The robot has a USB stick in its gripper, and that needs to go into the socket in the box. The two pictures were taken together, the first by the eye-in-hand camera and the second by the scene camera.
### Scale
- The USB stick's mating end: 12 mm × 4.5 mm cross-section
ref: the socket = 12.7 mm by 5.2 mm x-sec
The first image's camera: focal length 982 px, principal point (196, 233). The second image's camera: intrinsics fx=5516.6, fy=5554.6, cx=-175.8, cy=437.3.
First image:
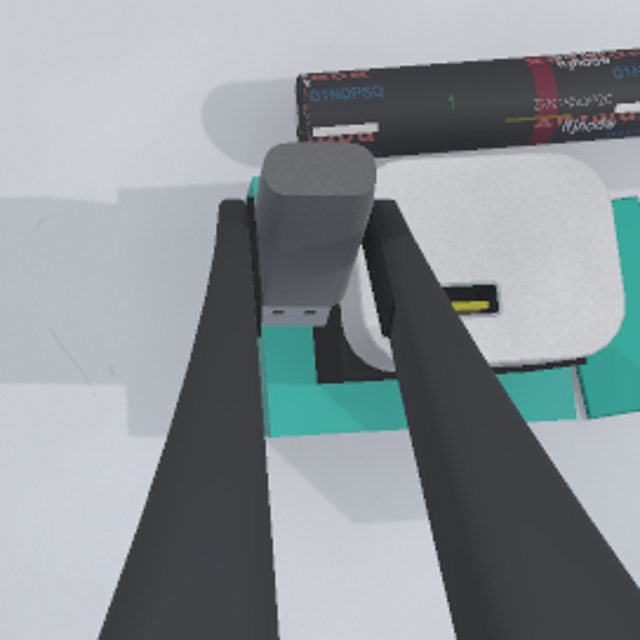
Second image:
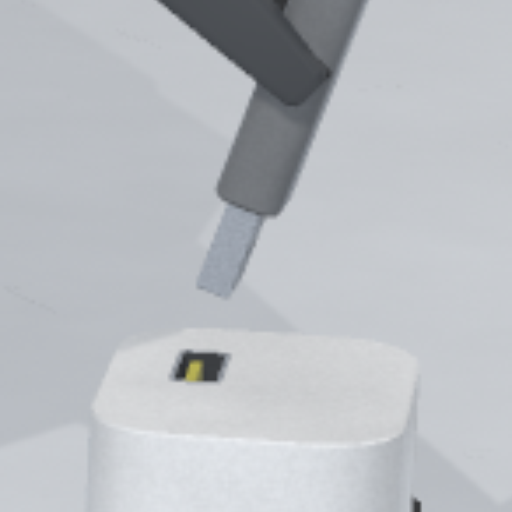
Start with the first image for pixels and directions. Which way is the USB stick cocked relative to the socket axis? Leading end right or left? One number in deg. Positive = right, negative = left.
1

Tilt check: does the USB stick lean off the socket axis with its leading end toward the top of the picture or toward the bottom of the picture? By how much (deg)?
Down, 18°

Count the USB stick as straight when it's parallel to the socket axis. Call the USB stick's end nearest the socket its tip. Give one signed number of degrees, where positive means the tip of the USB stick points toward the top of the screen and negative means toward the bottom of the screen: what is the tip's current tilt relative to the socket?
-18

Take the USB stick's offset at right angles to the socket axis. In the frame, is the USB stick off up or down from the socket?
down

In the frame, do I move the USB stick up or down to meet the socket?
up
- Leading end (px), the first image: (290, 314)
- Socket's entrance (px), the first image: (462, 300)
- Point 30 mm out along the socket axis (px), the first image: (521, 276)
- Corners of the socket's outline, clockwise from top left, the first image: (425, 287), (496, 284), (499, 313), (428, 317)
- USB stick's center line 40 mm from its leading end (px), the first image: (314, 194)
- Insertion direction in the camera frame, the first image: [-0.03, 0.19, 0.98]
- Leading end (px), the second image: (218, 282)
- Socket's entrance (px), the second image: (200, 367)
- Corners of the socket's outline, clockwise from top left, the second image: (184, 351), (226, 354), (216, 382), (173, 379)
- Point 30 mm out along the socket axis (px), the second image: (210, 127)
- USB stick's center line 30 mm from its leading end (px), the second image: (302, 67)
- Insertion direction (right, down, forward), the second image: [-0.02, 0.96, 0.29]
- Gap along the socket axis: 2 mm
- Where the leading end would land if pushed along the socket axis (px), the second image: (217, 300)
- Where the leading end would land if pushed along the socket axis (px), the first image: (288, 315)

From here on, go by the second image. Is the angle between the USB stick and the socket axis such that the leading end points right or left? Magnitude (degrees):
Left, 18°

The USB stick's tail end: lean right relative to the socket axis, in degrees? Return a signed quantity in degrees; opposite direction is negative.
18

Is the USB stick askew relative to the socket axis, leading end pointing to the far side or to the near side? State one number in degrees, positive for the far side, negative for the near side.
1
